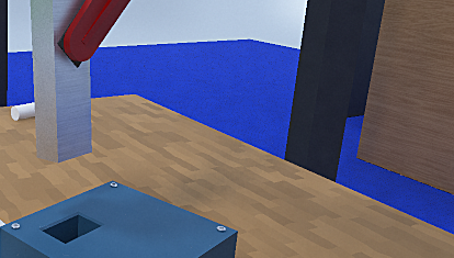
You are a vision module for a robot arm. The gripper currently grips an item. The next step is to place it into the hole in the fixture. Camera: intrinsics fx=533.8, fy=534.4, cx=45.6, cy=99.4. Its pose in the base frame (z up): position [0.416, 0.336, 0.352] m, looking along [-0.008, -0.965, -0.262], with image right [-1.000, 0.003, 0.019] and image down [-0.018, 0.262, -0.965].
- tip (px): (64, 154)
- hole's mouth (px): (72, 226)
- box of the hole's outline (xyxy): [41, 212, 102, 242]
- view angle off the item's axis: 74°
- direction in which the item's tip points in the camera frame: [0.04, 0.98, 0.17]
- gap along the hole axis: 26.7 mm
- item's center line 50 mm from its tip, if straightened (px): (67, 55)
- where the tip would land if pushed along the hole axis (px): (63, 204)
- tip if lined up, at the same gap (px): (74, 173)
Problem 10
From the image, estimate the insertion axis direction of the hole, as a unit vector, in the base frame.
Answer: [0.00, 0.00, -1.00]
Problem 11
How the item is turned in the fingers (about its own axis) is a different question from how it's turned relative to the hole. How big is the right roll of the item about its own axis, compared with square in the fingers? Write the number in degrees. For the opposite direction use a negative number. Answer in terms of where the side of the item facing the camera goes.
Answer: 3
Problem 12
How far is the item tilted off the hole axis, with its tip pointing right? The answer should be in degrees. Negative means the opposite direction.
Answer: 4
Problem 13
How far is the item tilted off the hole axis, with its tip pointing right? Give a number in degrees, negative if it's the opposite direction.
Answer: 4
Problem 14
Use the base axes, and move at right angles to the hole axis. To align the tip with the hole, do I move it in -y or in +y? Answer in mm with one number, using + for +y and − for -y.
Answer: 23.3
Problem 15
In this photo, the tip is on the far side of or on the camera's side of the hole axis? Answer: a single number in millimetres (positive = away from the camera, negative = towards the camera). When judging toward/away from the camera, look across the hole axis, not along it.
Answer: 23.1
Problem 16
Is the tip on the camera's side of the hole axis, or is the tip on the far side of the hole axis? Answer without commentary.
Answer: far side
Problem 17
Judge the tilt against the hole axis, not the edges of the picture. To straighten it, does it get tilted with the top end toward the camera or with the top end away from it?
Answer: Top toward
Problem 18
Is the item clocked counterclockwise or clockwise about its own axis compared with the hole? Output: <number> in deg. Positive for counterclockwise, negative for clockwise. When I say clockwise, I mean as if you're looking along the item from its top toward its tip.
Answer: 1
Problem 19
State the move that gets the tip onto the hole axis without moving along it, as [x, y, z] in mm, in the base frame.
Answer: [-3.4, 23.3, 0.0]
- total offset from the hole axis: 23.5 mm
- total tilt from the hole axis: 6°
